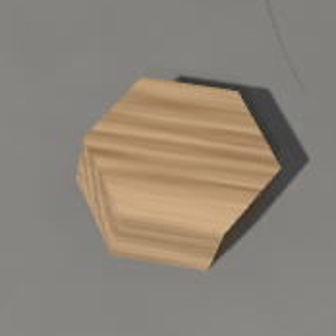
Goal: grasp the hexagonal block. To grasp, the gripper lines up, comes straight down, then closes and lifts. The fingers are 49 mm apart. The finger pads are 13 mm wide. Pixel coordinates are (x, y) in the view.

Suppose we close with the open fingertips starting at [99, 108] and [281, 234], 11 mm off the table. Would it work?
Yes.
